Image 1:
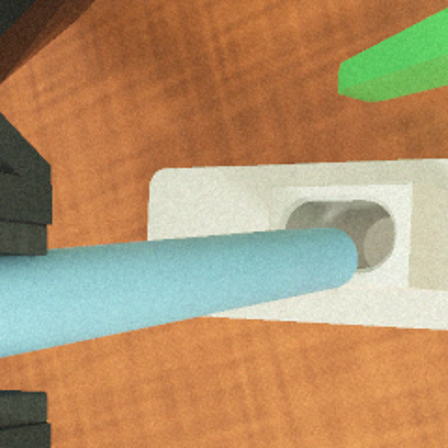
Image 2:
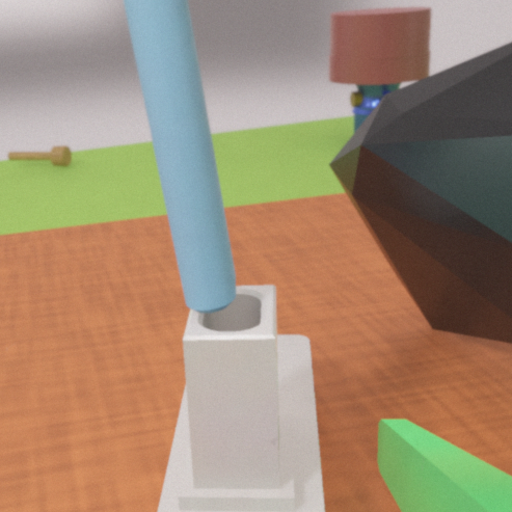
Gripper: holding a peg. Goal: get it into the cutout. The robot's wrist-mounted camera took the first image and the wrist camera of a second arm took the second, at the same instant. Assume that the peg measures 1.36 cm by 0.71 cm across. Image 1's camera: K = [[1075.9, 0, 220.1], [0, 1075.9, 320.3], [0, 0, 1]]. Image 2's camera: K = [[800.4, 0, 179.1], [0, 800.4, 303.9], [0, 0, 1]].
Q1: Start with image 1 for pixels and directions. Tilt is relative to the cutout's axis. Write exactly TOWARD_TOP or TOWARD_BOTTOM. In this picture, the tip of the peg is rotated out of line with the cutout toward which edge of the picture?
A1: TOWARD_TOP
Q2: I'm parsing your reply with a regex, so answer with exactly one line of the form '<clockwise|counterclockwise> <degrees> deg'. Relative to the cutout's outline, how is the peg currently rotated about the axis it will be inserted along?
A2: counterclockwise 3 deg
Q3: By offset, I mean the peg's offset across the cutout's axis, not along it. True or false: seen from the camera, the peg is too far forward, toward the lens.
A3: False
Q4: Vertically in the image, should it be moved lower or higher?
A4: Higher
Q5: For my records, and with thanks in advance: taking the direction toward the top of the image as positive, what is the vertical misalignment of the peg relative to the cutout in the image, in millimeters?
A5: -3.3 mm
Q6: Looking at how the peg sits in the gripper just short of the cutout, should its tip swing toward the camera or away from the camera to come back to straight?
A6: Its tip should swing 4° toward the camera.
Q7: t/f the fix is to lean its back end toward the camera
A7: false
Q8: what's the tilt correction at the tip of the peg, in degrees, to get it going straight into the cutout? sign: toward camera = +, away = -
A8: +4°
